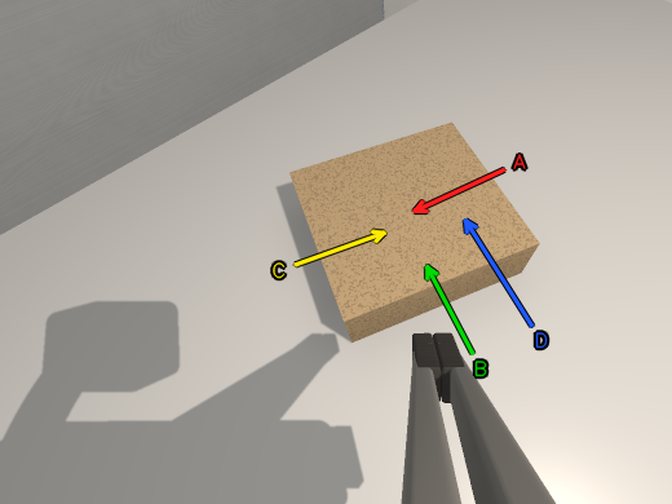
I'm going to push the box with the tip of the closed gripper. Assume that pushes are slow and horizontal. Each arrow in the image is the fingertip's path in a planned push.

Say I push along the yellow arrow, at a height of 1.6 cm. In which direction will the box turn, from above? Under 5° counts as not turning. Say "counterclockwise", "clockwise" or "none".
none
